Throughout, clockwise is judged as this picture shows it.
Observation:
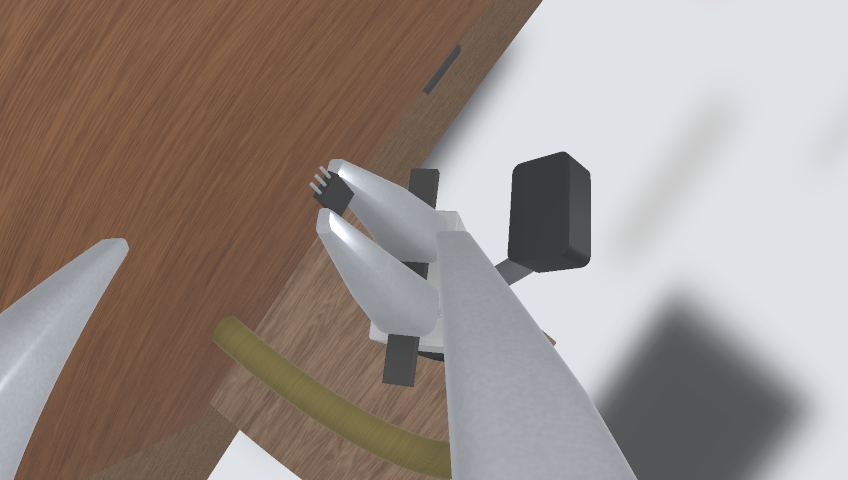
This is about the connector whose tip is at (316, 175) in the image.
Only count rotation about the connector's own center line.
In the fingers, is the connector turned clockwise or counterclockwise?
clockwise
